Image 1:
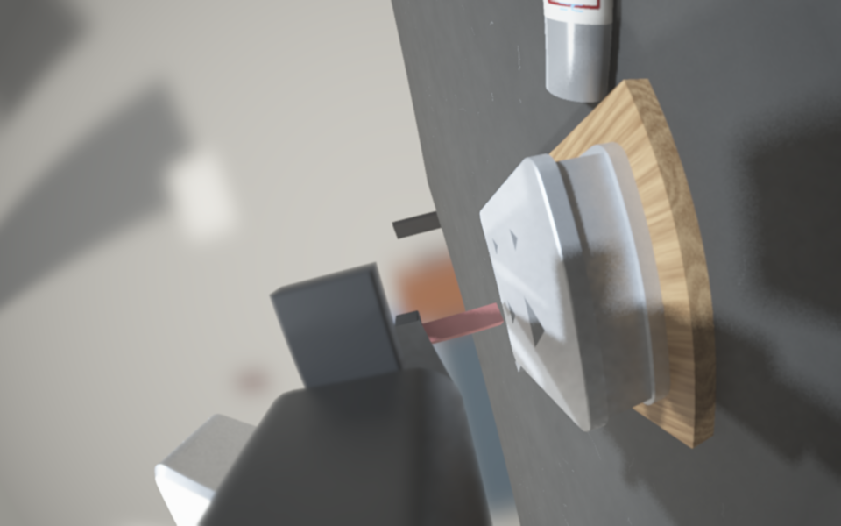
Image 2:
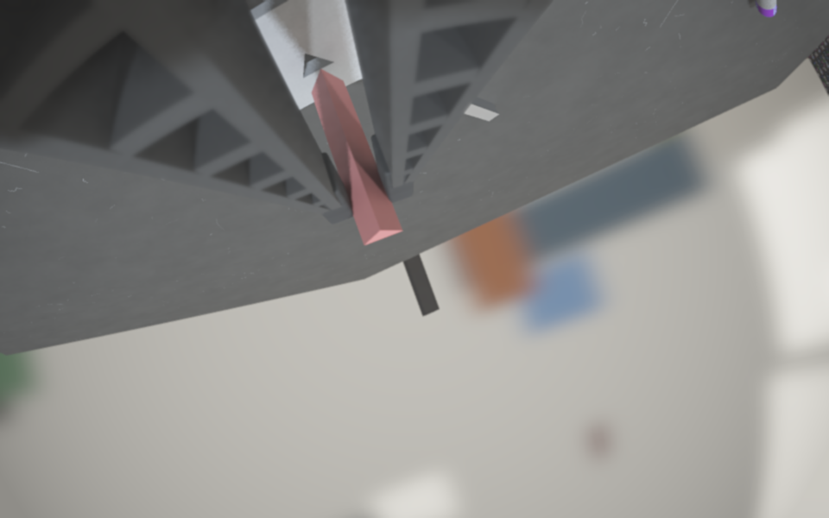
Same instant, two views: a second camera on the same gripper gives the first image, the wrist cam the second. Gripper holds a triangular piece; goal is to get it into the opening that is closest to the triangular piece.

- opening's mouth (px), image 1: (511,313)
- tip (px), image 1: (500,316)
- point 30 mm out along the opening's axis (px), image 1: (448,330)
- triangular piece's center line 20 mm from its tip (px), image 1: (459,328)
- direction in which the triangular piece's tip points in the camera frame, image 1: [0.96, -0.27, -0.04]
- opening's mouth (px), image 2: (314,64)
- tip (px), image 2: (325,80)
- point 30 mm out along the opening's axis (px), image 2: (336,135)
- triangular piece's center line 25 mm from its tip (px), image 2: (346,139)
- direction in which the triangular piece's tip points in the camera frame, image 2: [-0.36, -0.92, 0.12]
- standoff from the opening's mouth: 4.7 mm
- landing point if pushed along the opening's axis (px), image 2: (322,71)
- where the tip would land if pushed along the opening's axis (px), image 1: (509,313)
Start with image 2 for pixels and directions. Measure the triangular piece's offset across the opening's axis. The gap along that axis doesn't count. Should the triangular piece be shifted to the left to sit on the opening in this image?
Yes
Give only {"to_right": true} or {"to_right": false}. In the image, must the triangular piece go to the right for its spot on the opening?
{"to_right": false}
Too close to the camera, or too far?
Too far.
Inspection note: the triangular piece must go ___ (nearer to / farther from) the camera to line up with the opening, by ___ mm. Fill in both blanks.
Nearer to, 4.5 mm
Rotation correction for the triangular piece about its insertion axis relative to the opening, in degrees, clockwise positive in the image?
-12
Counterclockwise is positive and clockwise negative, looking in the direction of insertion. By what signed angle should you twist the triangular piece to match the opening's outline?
+12°
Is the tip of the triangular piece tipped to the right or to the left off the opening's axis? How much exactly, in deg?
1° left
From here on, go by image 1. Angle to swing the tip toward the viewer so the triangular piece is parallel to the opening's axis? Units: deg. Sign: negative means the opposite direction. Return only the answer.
0
